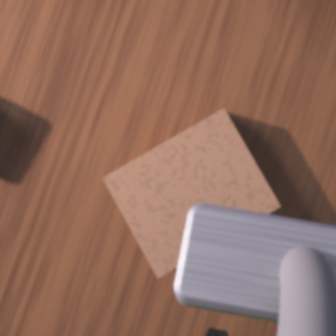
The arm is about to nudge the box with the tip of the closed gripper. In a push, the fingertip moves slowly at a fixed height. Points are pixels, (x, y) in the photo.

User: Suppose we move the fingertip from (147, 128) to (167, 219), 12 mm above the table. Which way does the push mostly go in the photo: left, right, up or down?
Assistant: down

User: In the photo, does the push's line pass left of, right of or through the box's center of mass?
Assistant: Left of it

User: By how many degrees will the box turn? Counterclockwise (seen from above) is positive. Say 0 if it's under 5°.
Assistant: 43
